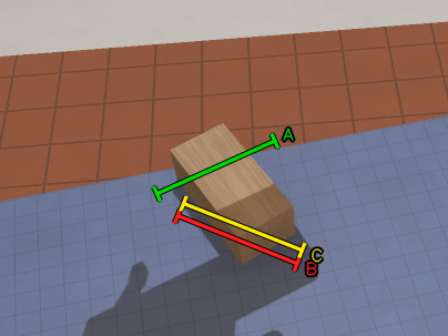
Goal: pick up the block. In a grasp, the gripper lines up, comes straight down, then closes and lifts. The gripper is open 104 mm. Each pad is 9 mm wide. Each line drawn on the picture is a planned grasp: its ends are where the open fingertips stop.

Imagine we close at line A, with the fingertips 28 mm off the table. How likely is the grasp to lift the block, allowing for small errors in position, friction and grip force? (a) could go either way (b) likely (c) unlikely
b
